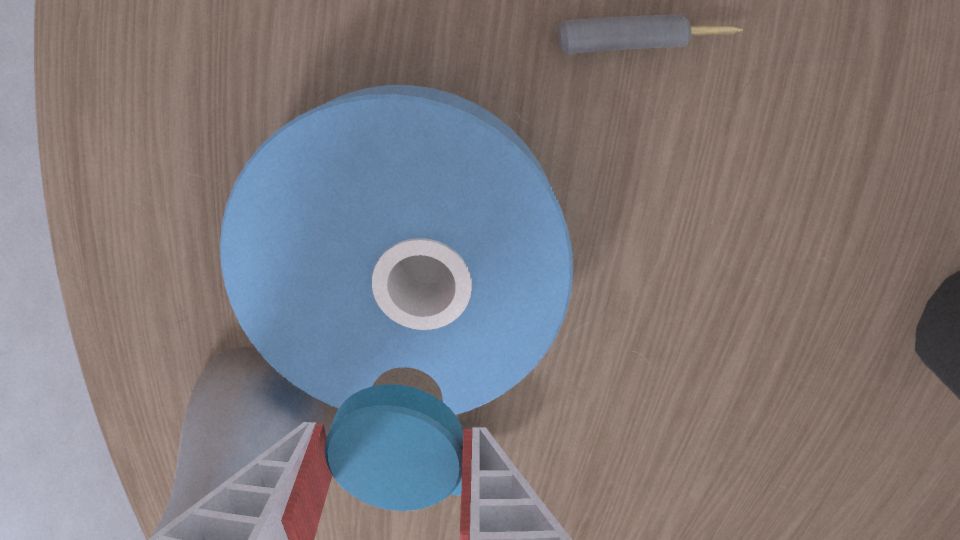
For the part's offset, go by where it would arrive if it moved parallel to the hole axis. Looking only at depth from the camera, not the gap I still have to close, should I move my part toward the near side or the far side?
Toward the near side.
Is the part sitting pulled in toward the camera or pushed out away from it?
Pushed out away from the camera, 7.3 mm.
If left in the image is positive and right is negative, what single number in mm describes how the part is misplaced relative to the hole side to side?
-2.3 mm
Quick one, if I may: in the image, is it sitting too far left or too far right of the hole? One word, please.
right
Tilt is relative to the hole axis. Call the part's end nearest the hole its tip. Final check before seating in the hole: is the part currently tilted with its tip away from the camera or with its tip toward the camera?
It is tilted with its tip 5° away from the camera.
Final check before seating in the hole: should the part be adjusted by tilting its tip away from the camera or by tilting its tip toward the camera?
It should be adjusted by tilting its tip 5° toward the camera.
